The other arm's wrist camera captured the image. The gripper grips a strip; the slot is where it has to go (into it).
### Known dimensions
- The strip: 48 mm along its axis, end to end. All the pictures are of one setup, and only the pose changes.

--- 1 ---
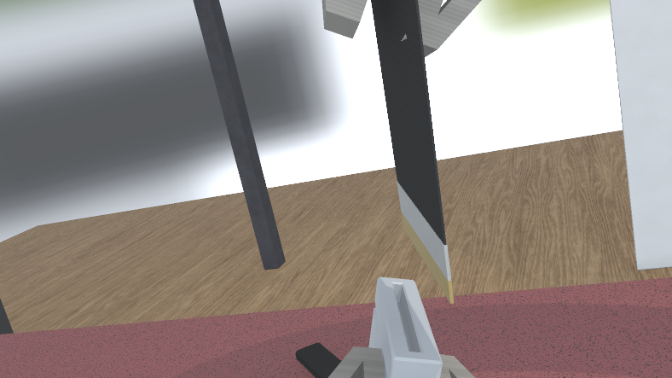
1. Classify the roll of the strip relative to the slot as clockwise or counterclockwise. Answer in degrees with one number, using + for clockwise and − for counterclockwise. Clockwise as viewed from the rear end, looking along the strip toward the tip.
-8

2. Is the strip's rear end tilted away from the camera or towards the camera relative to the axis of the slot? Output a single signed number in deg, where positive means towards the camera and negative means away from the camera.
12

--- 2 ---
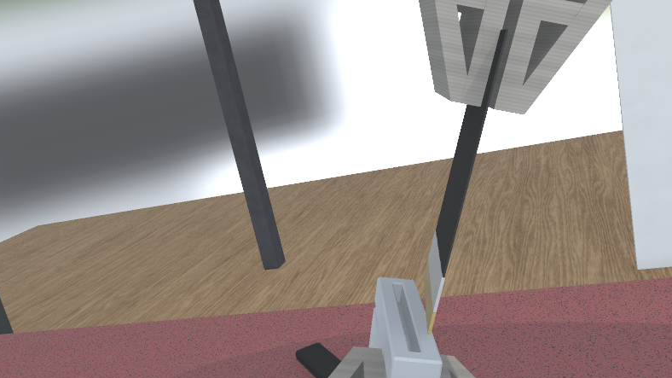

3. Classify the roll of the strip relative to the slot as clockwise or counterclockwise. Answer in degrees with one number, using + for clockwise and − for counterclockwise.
6

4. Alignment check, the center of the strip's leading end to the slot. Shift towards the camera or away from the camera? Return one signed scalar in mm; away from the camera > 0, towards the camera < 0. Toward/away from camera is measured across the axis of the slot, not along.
-6.0

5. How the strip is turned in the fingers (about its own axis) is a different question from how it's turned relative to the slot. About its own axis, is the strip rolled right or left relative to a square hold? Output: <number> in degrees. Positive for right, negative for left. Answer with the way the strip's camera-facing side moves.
-6

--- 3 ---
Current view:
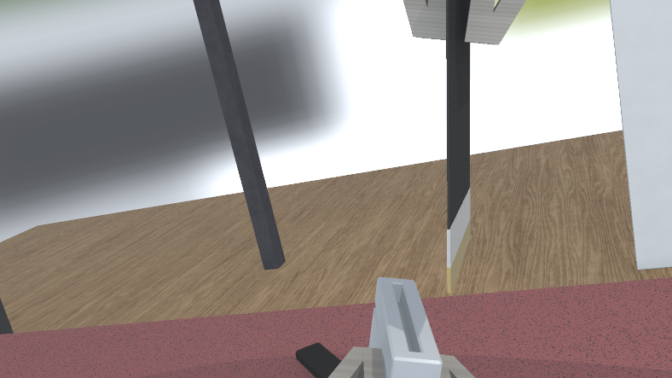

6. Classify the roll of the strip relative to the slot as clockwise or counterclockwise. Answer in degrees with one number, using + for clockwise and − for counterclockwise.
17

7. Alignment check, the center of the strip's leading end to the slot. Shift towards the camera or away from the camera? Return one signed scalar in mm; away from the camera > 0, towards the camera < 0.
-2.0

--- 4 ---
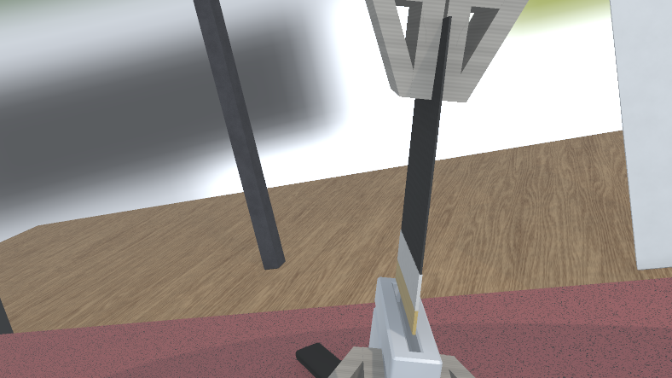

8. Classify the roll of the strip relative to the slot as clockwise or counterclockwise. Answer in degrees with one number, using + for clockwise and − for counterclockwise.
0

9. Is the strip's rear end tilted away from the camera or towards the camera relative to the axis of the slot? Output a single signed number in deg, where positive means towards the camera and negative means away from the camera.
-2

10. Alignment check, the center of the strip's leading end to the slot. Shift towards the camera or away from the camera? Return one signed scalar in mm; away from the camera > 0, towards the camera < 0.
-2.8

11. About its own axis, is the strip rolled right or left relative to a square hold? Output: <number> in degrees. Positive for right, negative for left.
0

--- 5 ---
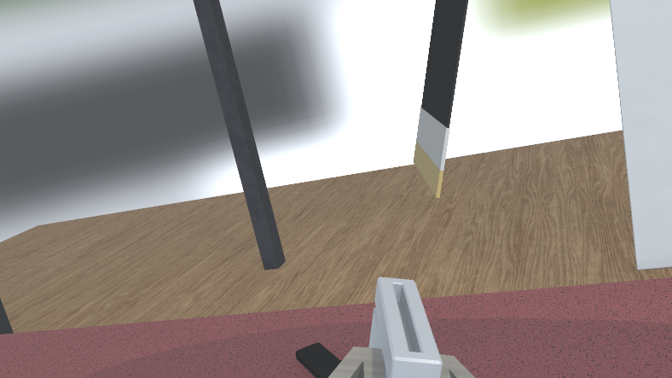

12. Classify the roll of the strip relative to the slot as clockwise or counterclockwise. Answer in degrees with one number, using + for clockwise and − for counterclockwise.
0

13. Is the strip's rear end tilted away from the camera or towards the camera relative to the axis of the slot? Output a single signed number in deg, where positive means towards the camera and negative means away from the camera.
0

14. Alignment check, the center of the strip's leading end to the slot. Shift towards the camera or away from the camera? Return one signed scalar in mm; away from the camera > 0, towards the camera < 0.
0.0

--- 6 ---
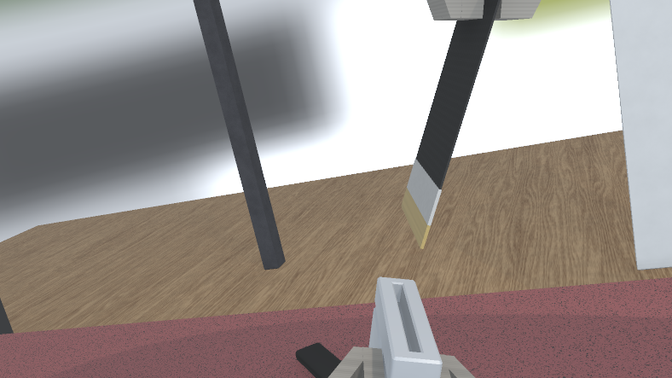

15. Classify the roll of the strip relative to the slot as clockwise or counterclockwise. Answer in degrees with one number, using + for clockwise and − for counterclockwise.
0

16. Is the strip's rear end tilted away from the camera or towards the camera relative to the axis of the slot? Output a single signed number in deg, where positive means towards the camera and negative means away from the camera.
-2

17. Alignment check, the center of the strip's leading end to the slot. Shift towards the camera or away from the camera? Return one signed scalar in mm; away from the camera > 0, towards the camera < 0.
-8.3

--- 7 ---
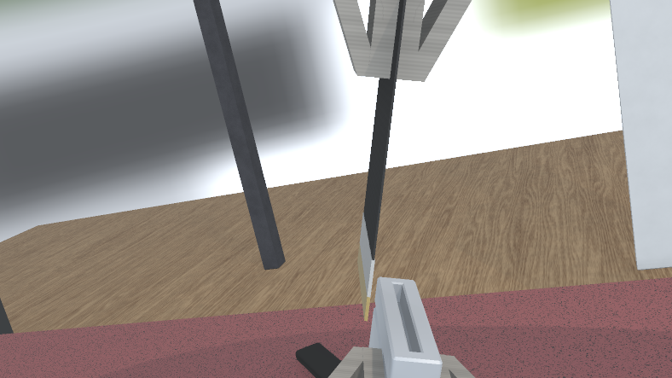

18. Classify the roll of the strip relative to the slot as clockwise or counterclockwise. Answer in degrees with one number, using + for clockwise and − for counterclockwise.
0

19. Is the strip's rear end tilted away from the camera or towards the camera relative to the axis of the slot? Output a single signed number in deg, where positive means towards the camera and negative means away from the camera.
0

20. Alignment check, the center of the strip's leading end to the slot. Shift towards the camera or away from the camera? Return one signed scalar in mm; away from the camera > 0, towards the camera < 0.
-0.7

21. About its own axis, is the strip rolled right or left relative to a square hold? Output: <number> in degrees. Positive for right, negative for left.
0

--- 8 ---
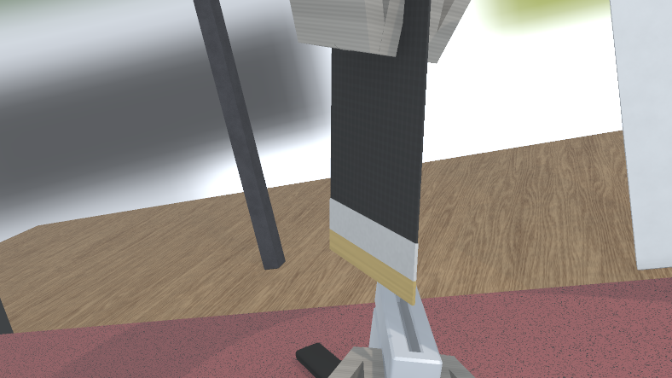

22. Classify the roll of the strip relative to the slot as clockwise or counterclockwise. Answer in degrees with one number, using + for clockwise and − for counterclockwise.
-27

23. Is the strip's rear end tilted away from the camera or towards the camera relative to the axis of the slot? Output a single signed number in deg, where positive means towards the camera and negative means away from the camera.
3

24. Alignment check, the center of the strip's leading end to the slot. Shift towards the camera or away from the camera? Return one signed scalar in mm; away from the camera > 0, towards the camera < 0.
1.4
